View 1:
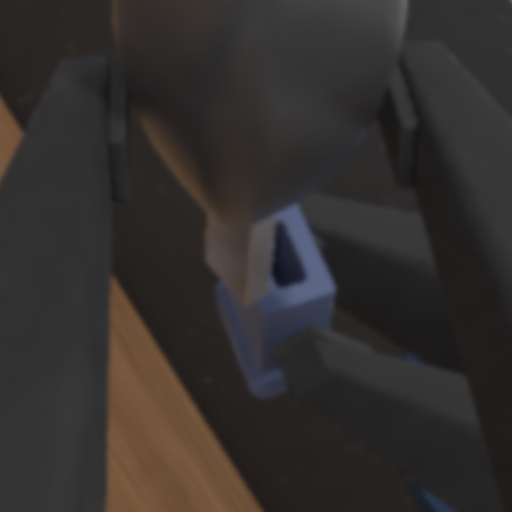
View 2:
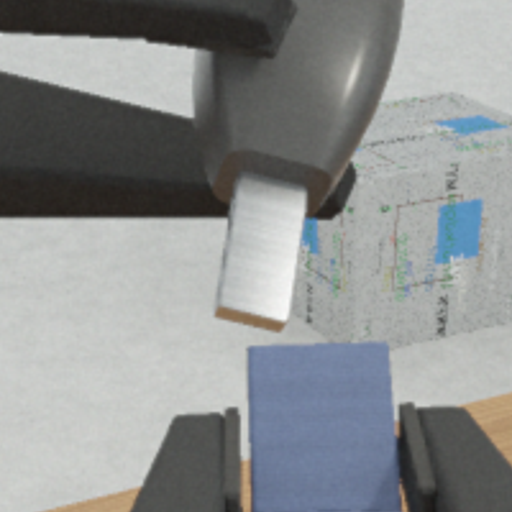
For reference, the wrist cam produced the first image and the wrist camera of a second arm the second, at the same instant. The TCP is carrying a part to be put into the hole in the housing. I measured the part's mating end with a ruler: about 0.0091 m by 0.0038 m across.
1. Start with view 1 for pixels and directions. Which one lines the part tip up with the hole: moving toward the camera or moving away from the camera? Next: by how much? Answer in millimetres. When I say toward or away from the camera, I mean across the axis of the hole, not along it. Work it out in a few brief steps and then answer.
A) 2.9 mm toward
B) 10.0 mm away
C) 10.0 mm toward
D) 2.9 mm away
View 1: leading end at (236,277), hole at (279,253)
View 2: leading end at (250,319), hole at (316,367)
Let g be the gap along the axis, d the offset away from view 1's camera, and s the offset to the right in view 1
s ≈ -5.4 mm
In view 1 it looks -3.3 mm out along the axis: 0.47 g + 0.88 d + 0.03 s = -3.3
In view 2 it looks 6.3 mm out along the axis: 0.87 g + 0.17 d + 0.47 s = 6.3
Solving: g = 12.1 mm, d = -10.0 mm
Final answer: B
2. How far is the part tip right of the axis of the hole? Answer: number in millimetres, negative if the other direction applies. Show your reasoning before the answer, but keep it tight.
Leading end at (236,277), hole at (279,253)
Gap along the axis ≈ 12.2 mm
Pushed straight in, it lands at (235,319)
Its miss has a component of 40.7 px left
Scale that way ≈ 7.46 px/mm
Offset = 40.7 / 7.46 = 5.5 mm
Final answer: -5.5
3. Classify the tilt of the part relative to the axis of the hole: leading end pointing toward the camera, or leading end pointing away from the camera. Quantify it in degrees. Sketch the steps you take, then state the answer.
If it were straight, the part would be seen about 27° from end-on
It's seen about 39° from end-on
Its back end leans 39 - 27 = 12° away from the camera, so its leading end points toward the camera
Final answer: Toward, 12°
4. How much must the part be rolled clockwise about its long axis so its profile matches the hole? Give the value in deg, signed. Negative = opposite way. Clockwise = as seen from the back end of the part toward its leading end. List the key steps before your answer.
Across its leading end, its midline runs from (224,283) to (248,271)
Matched to the hole, that would run from (223,280) to (250,273)
So it's rolled about 14° counterclockwise
Final answer: 14
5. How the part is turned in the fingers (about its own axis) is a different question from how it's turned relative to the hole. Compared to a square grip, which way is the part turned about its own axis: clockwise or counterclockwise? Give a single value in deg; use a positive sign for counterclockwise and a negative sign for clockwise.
31
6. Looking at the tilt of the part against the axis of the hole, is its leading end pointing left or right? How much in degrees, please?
Left, 2°
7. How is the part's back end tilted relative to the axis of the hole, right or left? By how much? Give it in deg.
Right, 2°
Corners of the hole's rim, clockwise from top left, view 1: (251,228), (281,219), (308,279), (277,289)
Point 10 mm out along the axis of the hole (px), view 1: (282,217)
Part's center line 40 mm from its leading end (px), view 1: (254,35)
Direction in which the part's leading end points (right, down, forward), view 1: [-0.01, 0.72, 0.70]
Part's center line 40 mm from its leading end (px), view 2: (293,50)
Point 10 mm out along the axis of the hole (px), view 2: (311,292)
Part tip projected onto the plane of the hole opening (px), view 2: (252,407)
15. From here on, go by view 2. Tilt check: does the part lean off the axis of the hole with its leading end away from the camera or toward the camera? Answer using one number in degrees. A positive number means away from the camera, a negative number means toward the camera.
6
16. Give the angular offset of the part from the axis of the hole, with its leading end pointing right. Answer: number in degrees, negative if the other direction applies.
-10
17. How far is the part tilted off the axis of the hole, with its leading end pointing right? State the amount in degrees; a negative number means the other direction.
-10
